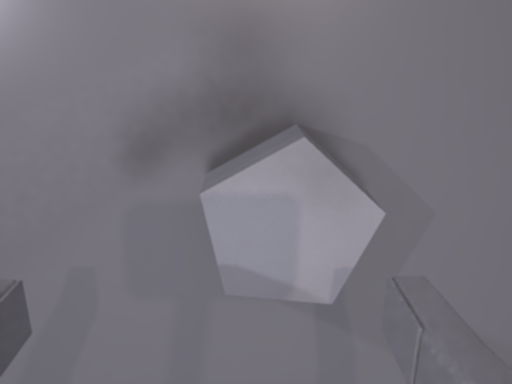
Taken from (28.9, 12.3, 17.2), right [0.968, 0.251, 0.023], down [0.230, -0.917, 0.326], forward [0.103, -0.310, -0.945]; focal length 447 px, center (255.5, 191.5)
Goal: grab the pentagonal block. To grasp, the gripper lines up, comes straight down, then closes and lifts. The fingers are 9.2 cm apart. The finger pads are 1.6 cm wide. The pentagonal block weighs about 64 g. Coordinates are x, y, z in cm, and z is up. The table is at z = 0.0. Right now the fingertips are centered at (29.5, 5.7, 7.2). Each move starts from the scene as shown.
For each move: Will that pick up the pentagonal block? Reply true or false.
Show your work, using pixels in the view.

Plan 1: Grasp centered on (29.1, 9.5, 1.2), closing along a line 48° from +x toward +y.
Open fingertips: (129, 188) and (342, 45)
Their height above the table: 1.2 cm
Way in: clear.
Between the pads: nothing. They close 0.6 cm to the side of it.
Answer: false

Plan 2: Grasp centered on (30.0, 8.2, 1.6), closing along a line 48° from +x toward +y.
Open fingertips: (146, 230) and (358, 92)
Their height above the table: 1.6 cm
Way in: clear.
The fingers overlap it by 0.8 cm from their tips.
Width at the pads: 4.6 cm
Once gripped, the pads press on it about 20° from head-on.
Weight: about 64 g
Center of mass: (286, 218), 2.5 cm horizontally from the middle of where it's gripped
The pads can hold that.
Answer: true

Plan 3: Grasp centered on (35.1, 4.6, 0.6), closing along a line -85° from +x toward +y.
Open fingertips: (319, 357) and (370, 162)
Their height above the table: 0.6 cm
Way in: clear.
The fingers overlap it by 1.8 cm from their tips.
They meet a corner or a slope.
That's too steep for friction to hold.
Answer: false
